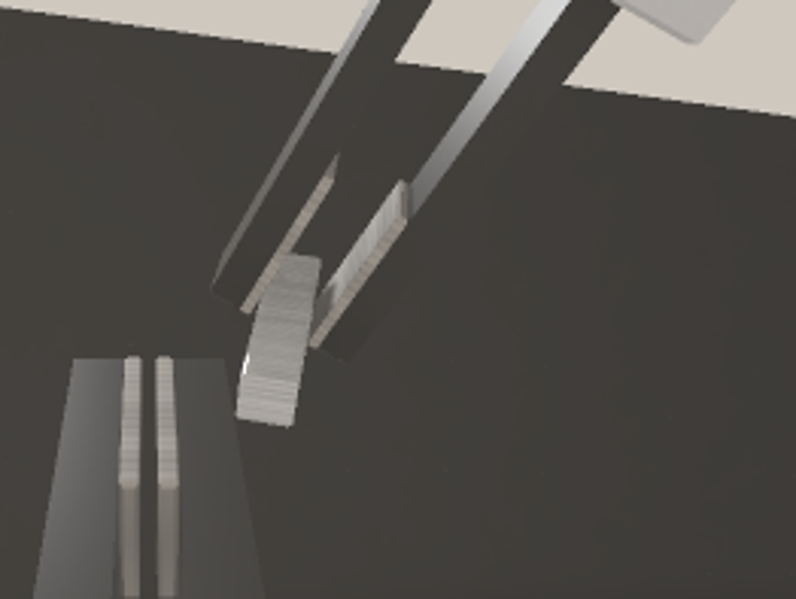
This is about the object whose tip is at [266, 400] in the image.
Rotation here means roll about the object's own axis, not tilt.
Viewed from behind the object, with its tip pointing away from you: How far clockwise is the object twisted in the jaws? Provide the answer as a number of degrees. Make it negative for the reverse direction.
22
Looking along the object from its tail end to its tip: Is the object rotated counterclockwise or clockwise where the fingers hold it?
clockwise
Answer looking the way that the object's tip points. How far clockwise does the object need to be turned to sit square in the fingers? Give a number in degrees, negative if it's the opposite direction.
-22
